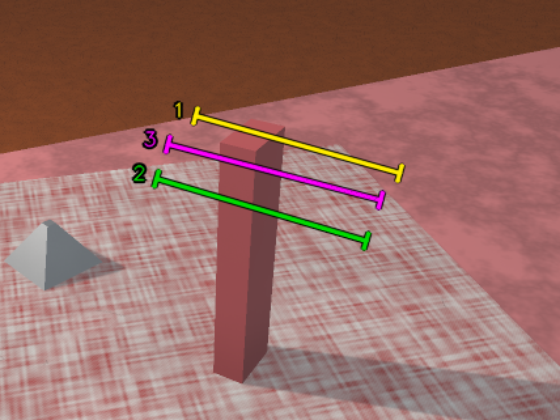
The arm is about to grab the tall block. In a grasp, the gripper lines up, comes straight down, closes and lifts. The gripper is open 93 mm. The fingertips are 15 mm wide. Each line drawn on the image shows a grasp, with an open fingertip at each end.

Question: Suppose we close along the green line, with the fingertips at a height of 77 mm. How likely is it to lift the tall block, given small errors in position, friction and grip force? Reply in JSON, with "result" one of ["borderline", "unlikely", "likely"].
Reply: {"result": "likely"}
